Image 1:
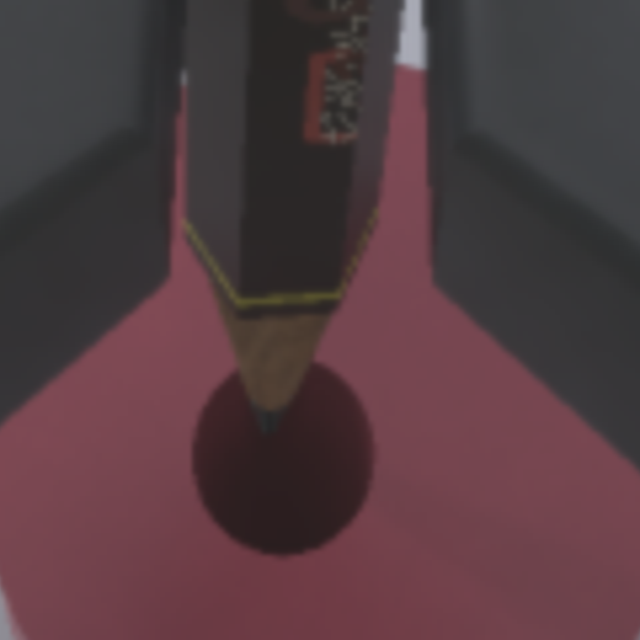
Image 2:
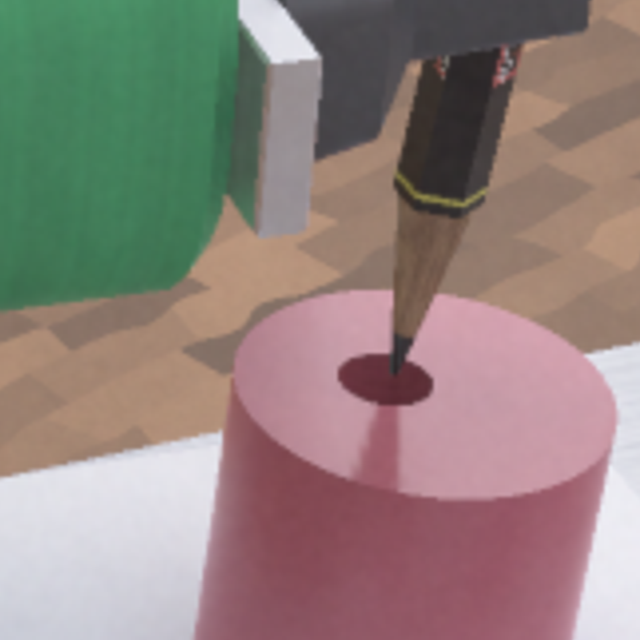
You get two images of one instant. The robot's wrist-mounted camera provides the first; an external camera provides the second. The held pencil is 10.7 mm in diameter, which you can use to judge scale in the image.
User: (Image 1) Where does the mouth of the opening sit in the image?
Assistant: x=283, y=451
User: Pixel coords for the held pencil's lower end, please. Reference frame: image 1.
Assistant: x=268, y=425
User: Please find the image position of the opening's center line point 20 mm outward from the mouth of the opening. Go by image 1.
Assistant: x=288, y=323
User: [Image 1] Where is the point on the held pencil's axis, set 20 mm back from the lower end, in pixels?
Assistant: x=278, y=273
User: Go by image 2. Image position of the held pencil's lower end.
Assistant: x=394, y=373
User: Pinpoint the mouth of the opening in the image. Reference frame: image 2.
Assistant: x=385, y=379
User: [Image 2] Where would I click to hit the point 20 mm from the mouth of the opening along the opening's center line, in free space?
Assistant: x=410, y=236
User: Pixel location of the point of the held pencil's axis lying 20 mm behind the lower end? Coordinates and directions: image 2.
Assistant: x=429, y=230
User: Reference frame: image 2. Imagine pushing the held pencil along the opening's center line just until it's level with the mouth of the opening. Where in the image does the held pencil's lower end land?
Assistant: x=393, y=374
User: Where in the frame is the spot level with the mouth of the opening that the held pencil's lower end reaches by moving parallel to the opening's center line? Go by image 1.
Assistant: x=268, y=426
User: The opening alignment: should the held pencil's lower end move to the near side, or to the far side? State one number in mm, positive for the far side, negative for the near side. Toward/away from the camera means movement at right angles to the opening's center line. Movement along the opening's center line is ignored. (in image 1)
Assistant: -1.4
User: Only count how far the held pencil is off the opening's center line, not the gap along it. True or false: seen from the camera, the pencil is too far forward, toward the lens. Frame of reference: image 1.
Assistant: False
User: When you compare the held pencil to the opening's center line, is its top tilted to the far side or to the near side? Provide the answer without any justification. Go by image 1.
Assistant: far side
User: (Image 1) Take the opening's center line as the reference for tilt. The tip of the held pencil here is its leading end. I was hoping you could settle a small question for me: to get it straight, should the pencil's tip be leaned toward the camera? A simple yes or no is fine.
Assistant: No
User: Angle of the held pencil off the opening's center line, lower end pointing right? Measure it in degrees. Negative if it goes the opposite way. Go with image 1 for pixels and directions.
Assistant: -1
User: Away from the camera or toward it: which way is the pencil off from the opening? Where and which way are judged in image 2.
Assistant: away
